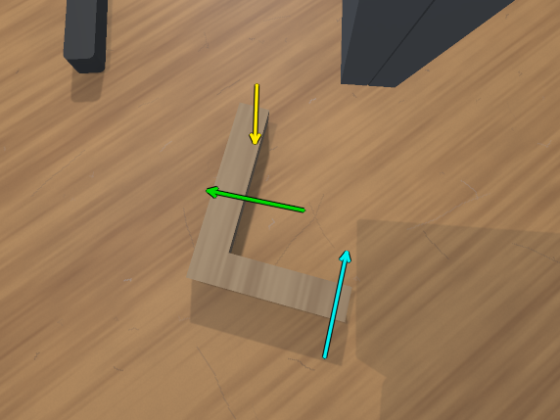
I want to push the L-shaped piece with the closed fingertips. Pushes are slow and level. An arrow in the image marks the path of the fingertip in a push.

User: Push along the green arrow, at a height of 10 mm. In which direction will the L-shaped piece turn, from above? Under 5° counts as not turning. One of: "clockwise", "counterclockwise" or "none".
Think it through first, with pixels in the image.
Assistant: The push goes from (303, 210) to (208, 190).
In the image, it goes mostly left.
The center of mass is at (251, 227).
The push's line passes above the center of mass.
Pushing left, above the center of mass, turns it counterclockwise.
Answer: counterclockwise
